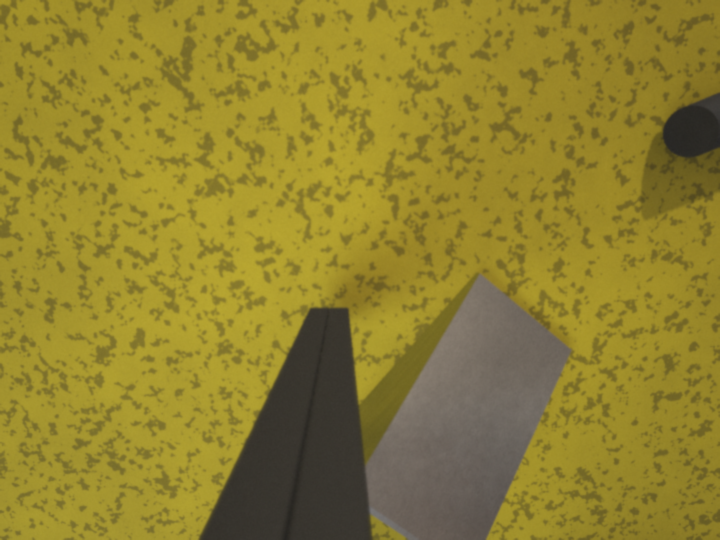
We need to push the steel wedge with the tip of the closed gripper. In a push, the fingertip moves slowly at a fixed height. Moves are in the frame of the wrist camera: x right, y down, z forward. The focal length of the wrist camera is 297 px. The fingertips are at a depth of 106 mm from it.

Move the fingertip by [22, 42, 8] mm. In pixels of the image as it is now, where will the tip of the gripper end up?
[388, 427]

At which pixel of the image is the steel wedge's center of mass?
[446, 421]

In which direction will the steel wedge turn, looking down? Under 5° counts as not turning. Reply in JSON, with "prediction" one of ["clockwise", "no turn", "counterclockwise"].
{"prediction": "counterclockwise"}
